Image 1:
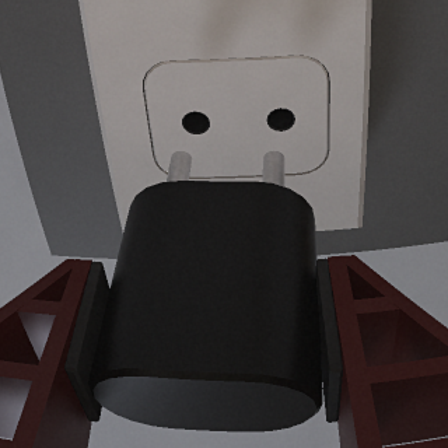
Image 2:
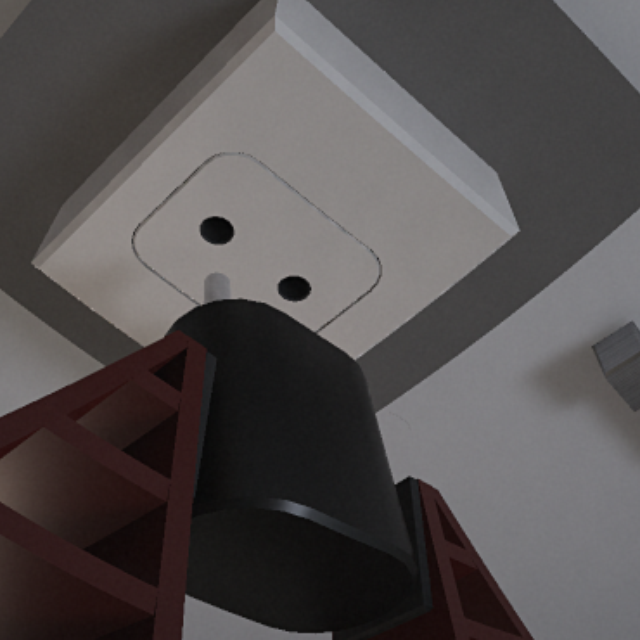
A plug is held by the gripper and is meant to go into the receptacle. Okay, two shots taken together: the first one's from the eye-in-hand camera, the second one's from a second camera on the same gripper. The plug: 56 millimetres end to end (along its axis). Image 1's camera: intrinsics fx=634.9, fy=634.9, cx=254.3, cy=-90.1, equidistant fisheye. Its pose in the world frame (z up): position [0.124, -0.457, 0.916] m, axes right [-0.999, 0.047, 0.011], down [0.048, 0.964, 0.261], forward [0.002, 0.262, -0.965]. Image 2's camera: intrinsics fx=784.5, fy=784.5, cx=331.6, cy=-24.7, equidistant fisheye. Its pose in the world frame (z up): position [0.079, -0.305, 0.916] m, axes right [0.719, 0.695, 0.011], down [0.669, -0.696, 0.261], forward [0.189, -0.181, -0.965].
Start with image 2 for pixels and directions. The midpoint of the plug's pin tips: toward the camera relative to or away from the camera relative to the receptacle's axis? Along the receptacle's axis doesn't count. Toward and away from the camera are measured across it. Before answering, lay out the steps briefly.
Image 2: tip at [259, 310], receptacle at [256, 260]
Image 1: tip at [227, 157], receptacle at [238, 121]
Let g be the gap along the axis, d the offset away from image 2's camera, and s the offset to the right in image 2
s ≈ 1.7 mm
In image 2 it looks 8.7 mm out along the axis: 0.59 g + 0.81 d - 0.01 s = 8.7
In image 1 it looks 7.5 mm out along the axis: 0.56 g - 0.63 d + 0.54 s = 7.5
Solving: g = 13.1 mm, d = 1.2 mm
Answer: Away

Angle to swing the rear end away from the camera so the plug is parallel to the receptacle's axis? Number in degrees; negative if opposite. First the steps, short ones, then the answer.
If it were straight, the plug would be seen about 40° from end-on
It's seen about 36° from end-on
Its rear end leans 40 - 36 = 4° toward the camera, so its tip points away from the camera
Answer: 4

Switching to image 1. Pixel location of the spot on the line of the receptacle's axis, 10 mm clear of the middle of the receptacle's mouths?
[237, 148]

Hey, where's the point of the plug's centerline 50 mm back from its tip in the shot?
[206, 375]

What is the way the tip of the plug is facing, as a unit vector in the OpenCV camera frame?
[0.03, -0.38, 0.92]

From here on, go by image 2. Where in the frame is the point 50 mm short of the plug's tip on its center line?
[283, 541]

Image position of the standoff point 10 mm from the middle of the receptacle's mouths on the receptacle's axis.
[252, 293]

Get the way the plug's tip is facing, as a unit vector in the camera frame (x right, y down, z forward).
[-0.13, -0.21, 0.97]

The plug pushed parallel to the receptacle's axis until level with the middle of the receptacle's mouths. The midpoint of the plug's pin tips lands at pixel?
[264, 266]

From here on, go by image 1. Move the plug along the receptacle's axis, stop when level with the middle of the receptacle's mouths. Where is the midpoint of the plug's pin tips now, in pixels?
[229, 122]
